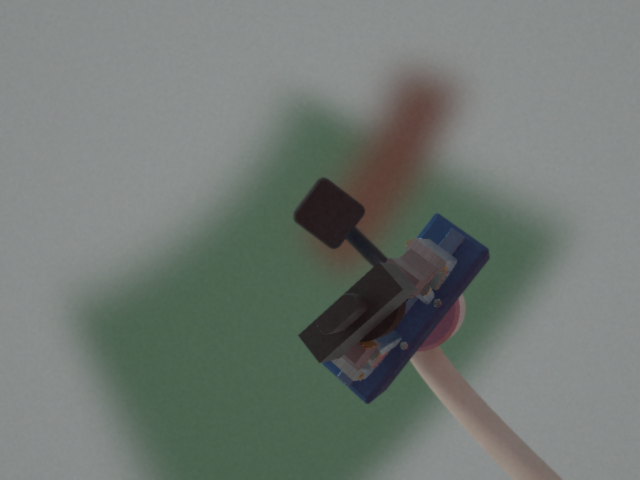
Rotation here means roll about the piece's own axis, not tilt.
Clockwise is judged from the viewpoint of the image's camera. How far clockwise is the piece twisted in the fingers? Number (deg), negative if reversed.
11

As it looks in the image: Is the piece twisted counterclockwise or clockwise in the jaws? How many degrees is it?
clockwise, 11°
